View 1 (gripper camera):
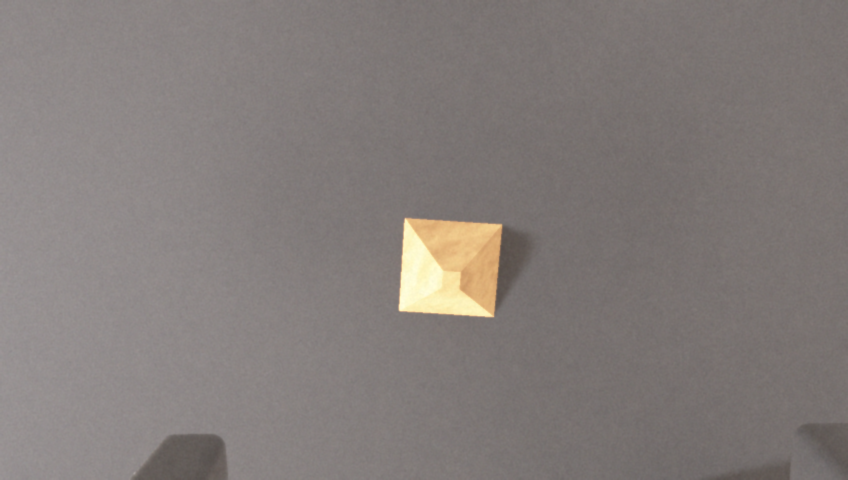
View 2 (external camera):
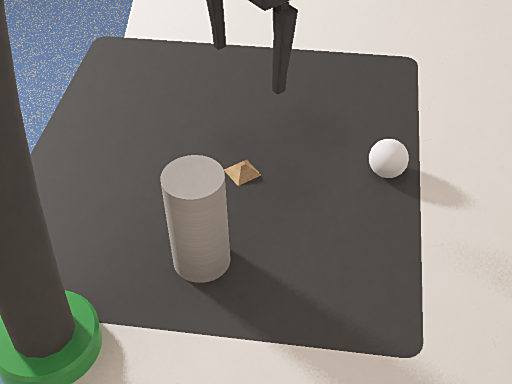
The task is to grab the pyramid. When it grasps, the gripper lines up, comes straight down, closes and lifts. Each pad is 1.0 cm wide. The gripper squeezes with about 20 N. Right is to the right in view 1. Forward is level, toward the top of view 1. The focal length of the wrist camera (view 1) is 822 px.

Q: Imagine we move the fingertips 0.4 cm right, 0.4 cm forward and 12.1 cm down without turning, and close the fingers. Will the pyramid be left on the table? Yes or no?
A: Yes

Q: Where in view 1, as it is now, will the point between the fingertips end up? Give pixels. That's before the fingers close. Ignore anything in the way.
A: (482, 238)

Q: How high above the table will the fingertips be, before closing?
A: 1.1 cm

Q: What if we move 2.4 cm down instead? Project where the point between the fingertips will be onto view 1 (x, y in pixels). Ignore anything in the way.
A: (495, 389)

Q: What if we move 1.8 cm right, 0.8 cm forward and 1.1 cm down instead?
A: (620, 378)

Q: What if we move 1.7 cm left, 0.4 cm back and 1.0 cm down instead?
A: (390, 453)

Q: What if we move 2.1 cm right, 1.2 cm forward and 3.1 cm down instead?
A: (611, 309)

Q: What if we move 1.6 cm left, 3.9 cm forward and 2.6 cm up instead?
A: (380, 236)

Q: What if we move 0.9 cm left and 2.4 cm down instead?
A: (445, 392)
